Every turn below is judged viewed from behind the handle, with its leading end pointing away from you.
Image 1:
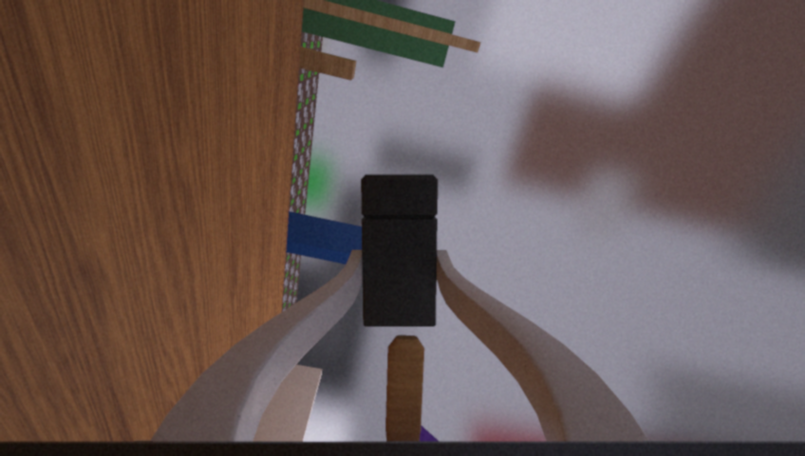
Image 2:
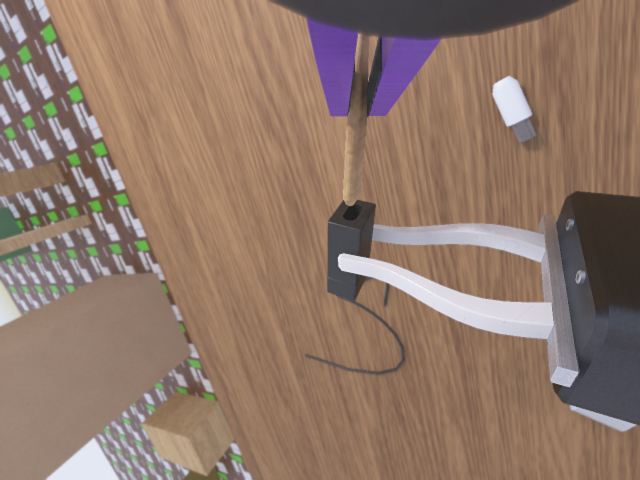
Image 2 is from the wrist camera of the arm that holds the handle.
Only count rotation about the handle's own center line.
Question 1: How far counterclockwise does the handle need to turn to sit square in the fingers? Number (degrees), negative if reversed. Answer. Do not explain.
22

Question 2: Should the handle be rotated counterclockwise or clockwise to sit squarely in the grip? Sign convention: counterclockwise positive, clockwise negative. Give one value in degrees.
22
